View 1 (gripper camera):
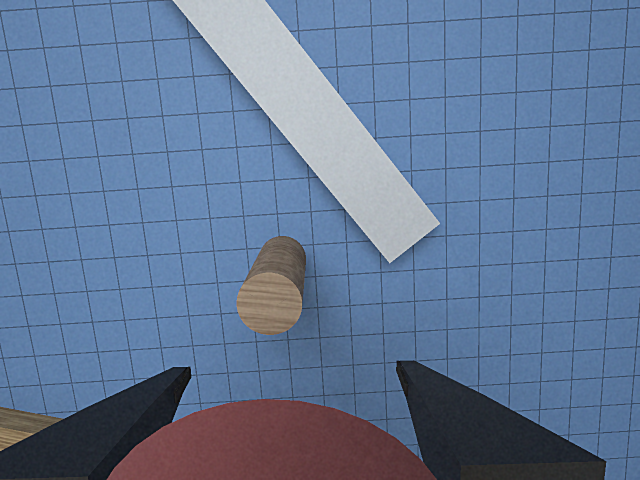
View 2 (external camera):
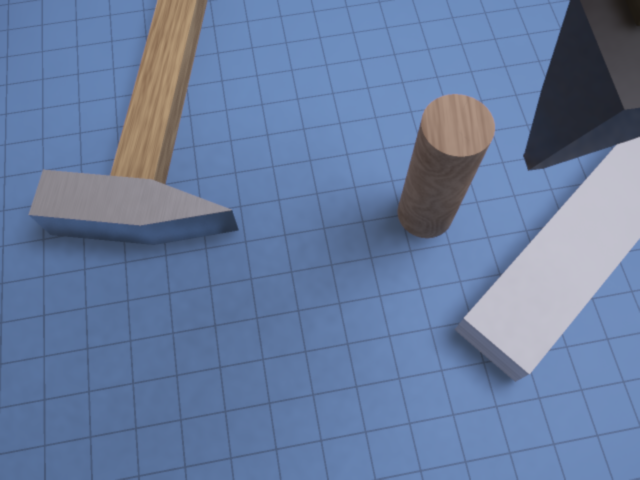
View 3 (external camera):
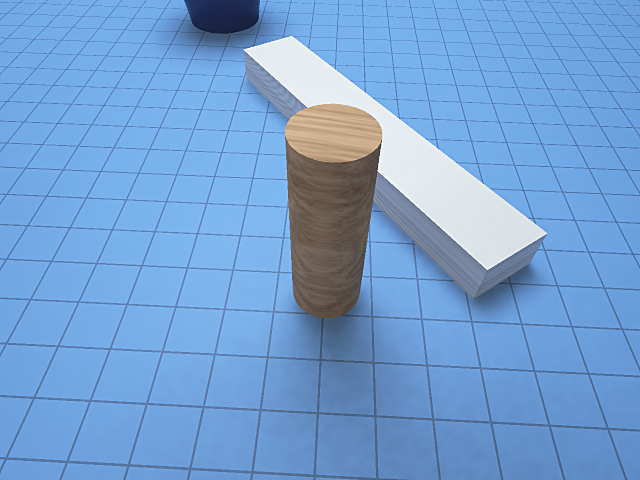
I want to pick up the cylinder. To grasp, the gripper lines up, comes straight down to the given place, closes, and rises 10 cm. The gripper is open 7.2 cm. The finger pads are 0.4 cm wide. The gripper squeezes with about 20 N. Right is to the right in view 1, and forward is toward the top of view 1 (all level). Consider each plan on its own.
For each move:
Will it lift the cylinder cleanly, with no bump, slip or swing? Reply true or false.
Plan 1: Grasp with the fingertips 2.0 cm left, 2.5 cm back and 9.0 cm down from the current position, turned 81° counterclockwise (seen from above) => false
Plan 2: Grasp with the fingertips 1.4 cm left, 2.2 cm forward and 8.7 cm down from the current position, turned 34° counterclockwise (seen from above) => false
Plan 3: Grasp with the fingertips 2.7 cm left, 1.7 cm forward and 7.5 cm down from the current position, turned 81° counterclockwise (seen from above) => false
